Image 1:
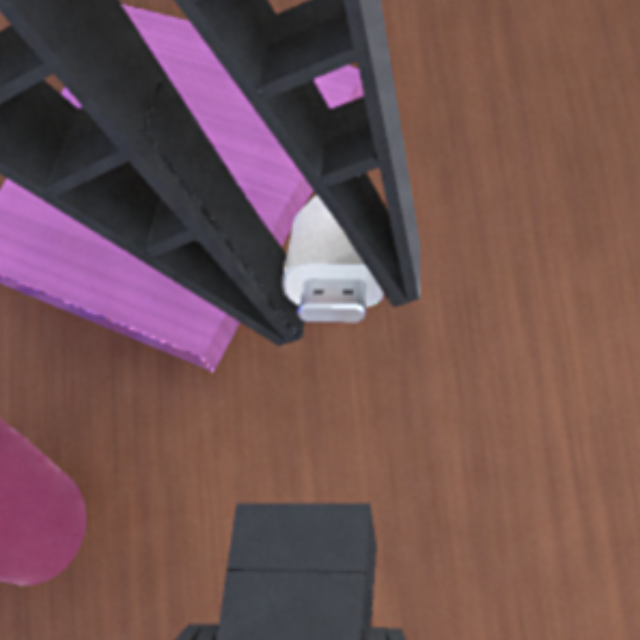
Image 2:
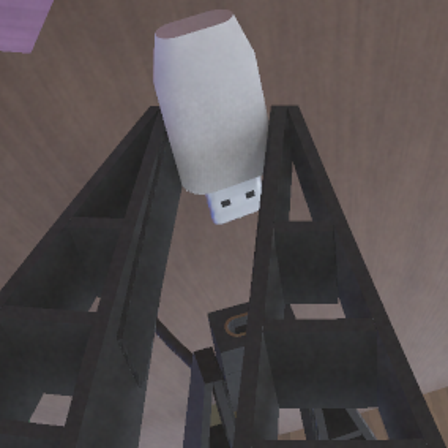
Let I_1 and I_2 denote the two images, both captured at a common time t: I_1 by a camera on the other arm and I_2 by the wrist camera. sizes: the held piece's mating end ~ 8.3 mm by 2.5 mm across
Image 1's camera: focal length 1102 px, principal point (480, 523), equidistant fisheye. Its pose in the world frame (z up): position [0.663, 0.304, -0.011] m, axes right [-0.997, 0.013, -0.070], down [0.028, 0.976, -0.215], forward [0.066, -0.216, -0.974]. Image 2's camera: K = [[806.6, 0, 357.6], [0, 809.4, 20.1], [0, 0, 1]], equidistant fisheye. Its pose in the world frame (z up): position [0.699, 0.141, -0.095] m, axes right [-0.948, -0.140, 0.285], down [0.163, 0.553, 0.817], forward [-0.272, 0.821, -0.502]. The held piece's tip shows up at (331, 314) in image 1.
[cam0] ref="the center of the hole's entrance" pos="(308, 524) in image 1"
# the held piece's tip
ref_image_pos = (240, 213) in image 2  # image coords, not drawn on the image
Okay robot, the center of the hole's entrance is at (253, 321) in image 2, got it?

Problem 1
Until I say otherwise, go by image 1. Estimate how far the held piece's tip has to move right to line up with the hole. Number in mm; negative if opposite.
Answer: 0

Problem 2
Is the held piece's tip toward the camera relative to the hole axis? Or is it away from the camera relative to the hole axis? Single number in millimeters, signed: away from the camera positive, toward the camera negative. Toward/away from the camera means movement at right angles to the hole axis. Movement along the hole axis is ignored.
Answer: 0

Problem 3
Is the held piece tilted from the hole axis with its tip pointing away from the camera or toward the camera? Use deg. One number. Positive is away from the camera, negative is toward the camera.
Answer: -16

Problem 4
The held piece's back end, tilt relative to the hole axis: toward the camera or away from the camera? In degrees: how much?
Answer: away, 16°

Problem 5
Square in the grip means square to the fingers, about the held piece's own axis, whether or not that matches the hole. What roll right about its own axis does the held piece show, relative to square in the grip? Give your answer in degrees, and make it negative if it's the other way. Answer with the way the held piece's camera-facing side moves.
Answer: +26

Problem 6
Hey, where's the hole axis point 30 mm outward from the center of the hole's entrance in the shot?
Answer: (332, 316)

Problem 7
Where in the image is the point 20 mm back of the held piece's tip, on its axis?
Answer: (340, 239)

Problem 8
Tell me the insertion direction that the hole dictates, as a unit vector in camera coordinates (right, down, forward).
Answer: [-0.01, 0.85, -0.53]

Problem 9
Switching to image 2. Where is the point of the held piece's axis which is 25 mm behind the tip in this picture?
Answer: (201, 57)

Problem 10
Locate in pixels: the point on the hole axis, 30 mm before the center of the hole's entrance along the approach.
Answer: (240, 212)

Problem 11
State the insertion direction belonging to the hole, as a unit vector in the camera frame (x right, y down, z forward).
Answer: [-0.04, 0.79, 0.61]

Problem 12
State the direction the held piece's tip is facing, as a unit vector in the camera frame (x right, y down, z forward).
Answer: [0.13, 0.90, 0.41]

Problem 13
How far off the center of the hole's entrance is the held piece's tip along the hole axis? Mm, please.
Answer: 30 mm

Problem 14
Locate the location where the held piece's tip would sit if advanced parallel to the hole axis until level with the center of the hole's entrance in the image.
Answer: (252, 322)

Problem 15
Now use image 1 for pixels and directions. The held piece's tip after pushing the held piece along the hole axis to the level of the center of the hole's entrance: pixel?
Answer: (306, 523)
